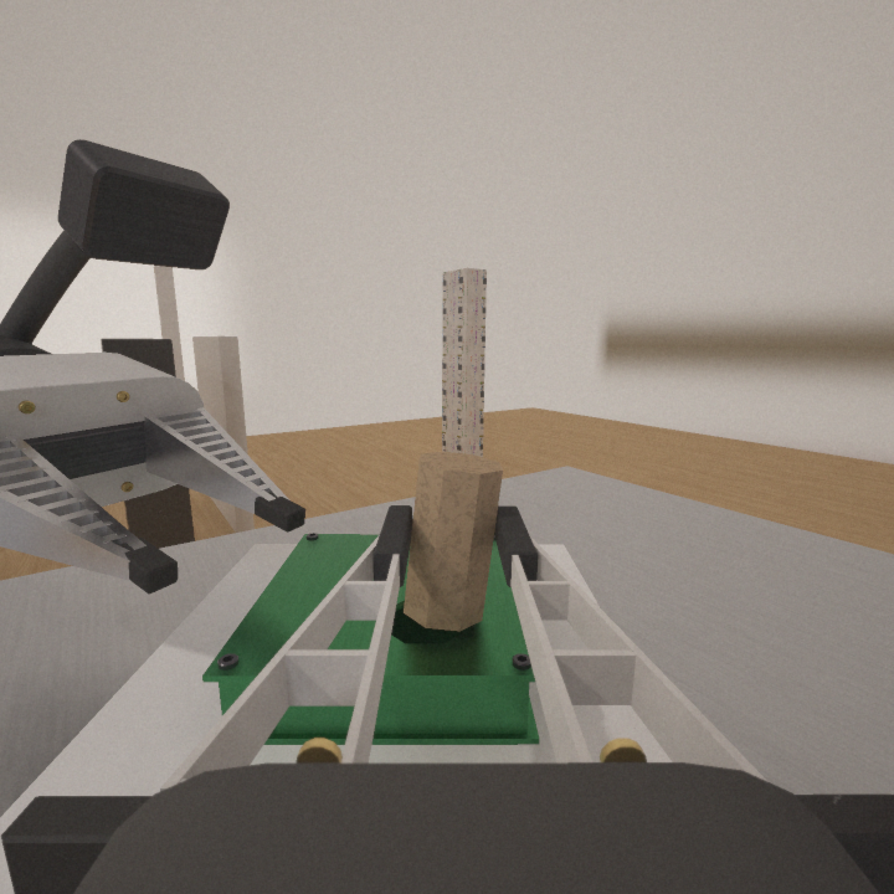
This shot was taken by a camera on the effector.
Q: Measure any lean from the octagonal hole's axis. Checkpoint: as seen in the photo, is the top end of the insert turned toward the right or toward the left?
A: right
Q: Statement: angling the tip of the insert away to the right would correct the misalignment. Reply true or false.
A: true
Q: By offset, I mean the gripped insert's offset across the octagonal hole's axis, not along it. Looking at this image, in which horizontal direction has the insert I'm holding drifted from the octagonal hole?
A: To the right.
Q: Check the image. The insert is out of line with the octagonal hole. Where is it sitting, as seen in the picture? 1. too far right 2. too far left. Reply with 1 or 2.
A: 1
